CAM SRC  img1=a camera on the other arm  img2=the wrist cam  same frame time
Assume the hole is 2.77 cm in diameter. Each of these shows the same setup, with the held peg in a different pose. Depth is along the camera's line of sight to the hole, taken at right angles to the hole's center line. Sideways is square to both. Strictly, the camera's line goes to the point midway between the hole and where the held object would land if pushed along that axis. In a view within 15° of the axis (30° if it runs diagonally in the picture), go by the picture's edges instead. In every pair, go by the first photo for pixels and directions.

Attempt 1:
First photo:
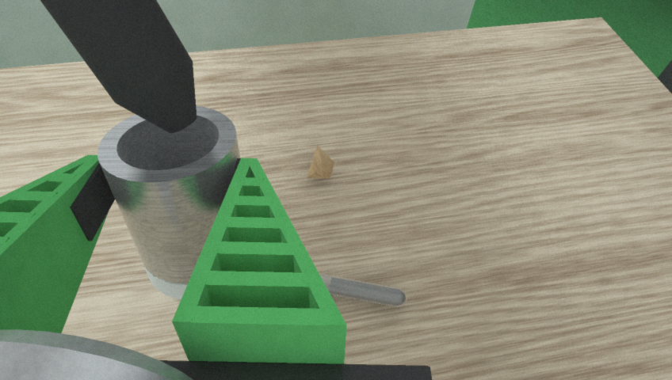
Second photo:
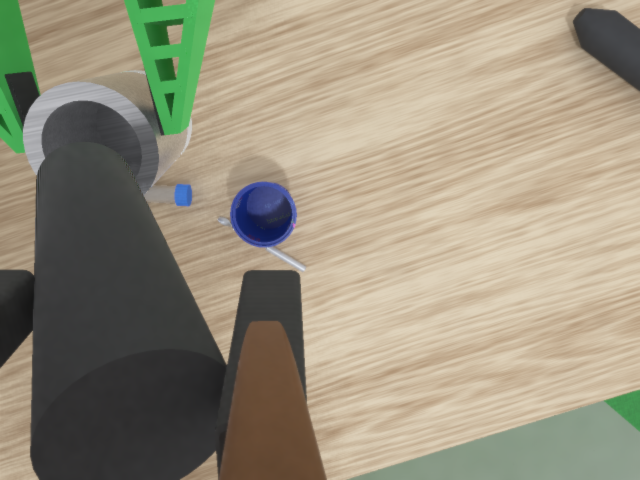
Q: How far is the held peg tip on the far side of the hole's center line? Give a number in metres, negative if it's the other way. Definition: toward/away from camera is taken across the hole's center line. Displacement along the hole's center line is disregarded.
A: 0.0030

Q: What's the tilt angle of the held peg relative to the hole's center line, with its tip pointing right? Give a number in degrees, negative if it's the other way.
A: 18.4

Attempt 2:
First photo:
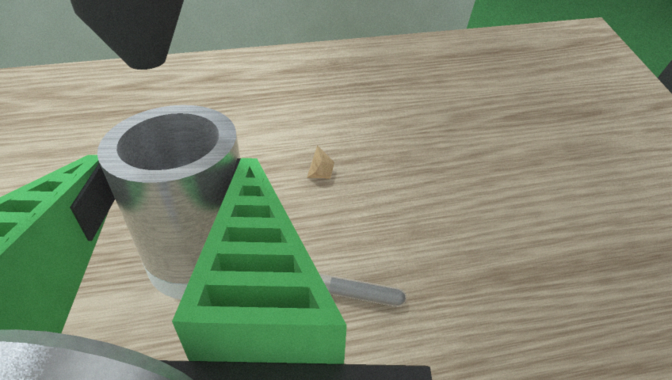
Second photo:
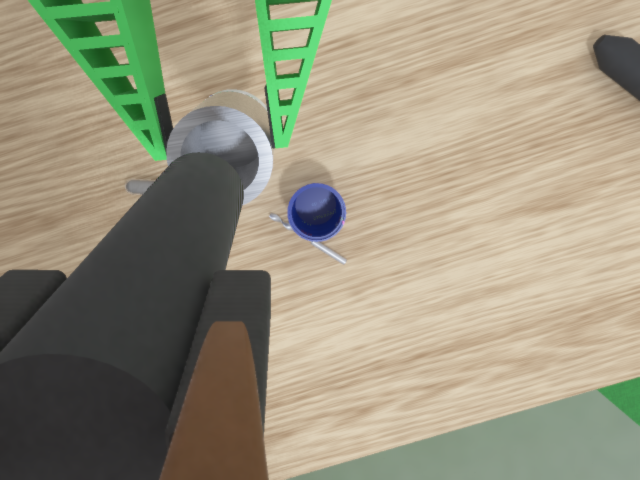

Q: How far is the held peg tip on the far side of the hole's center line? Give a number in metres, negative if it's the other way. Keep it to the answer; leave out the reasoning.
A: 0.0000

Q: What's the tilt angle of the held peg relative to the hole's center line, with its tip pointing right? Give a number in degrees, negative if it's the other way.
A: 0.0

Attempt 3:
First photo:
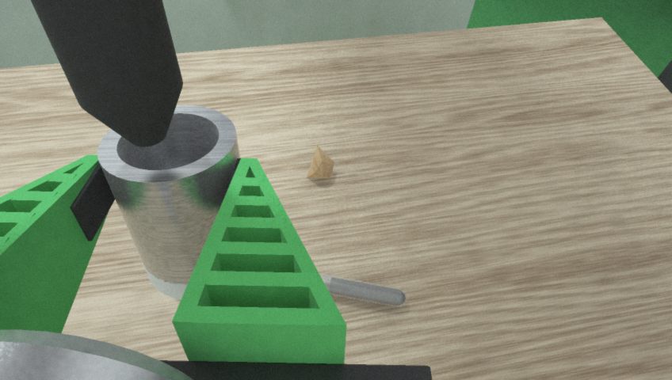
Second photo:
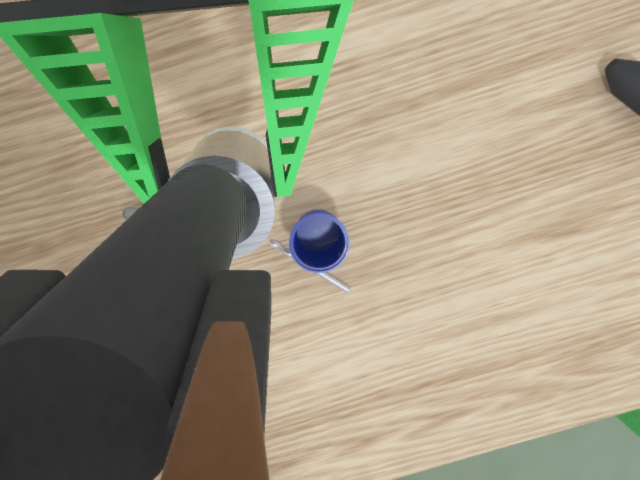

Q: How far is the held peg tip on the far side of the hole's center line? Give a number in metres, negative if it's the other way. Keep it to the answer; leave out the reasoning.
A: -0.0075

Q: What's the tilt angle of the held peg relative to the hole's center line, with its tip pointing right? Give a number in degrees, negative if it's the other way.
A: 1.4
